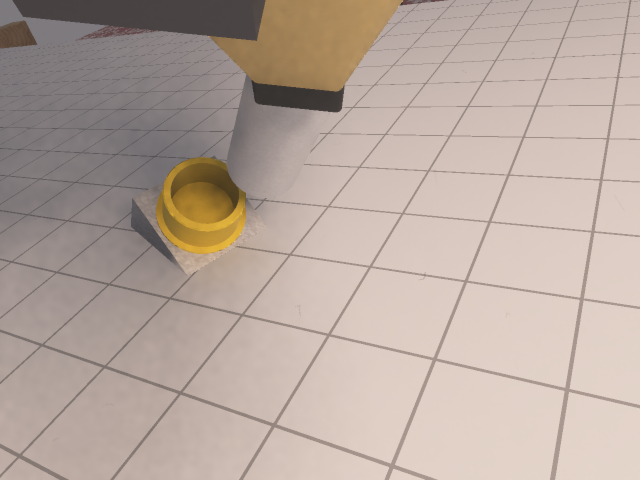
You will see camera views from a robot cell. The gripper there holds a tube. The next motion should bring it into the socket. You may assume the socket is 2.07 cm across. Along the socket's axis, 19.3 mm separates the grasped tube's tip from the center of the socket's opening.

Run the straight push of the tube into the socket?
No. Shift the tube 14 mm to the left and 4 mm toward the viewer. Then push it straight in.
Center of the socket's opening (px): (205, 192)
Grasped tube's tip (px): (262, 165)
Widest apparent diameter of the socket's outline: 69 px
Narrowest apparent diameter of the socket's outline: 60 px
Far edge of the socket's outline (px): (213, 164)
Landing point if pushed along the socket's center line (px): (252, 195)
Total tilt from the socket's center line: 0.0 degrees
